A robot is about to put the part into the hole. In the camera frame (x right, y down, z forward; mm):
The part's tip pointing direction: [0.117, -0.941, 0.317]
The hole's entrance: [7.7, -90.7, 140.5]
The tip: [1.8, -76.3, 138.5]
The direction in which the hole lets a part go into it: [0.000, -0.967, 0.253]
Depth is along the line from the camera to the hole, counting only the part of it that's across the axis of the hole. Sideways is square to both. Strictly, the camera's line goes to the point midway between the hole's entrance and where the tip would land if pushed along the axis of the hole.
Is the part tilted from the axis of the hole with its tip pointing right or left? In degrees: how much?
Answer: 6.5° right

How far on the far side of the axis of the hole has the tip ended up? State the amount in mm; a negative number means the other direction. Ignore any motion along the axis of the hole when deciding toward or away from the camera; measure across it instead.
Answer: 1.5

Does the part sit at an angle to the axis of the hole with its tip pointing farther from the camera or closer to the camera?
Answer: farther

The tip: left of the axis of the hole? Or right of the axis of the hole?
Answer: left
